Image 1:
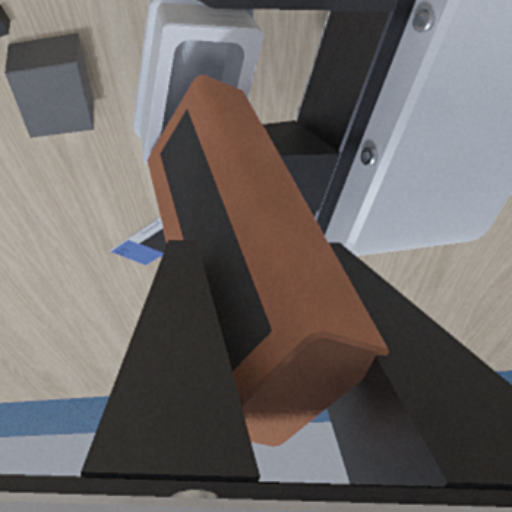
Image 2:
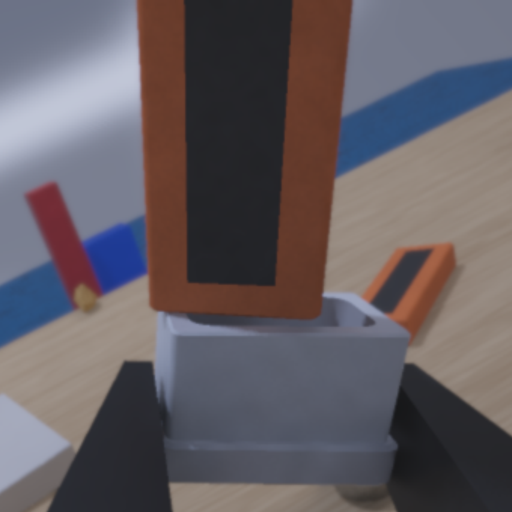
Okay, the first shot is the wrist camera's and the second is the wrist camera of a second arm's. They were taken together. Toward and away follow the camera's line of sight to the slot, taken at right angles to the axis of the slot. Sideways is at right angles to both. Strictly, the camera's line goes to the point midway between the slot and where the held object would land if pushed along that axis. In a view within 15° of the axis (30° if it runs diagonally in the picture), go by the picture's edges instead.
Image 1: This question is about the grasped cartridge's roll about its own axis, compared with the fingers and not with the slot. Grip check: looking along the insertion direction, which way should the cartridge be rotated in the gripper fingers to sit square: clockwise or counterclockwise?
Counterclockwise
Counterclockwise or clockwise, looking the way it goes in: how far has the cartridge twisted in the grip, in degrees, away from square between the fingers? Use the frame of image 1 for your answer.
clockwise, 23 degrees
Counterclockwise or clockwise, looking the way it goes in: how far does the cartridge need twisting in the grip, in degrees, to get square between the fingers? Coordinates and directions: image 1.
counterclockwise, 23 degrees
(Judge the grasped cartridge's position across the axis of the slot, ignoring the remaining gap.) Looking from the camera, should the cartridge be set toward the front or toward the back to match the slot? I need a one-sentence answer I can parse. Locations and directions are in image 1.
It should be set toward the front.
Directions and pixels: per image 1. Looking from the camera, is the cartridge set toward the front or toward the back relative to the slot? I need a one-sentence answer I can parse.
It is set toward the back.
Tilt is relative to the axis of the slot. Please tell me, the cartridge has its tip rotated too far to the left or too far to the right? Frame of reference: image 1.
Too far to the left.
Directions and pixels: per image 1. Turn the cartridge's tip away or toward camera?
away
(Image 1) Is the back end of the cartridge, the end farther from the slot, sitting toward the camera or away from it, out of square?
Away from it
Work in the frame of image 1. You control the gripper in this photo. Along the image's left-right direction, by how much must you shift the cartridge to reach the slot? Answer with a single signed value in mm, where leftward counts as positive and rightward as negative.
-2.9 mm
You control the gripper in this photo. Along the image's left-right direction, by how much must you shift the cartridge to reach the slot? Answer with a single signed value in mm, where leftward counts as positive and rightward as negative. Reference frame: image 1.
-2.9 mm
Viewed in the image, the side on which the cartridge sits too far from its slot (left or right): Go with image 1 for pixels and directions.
Left
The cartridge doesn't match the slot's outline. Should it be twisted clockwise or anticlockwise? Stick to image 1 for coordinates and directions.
anticlockwise
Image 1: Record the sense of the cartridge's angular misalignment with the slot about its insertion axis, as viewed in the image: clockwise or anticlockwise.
clockwise
